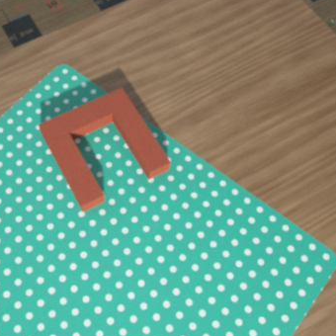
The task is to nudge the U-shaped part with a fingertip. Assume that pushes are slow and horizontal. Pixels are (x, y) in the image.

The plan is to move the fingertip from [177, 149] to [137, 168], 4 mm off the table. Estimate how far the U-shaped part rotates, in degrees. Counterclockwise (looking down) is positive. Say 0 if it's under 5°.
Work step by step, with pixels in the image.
In the image, it goes mostly left.
The center of mass is at [99, 141].
The push's line passes below the center of mass.
Pushing left, below the center of mass, turns it clockwise.
Answer: -18
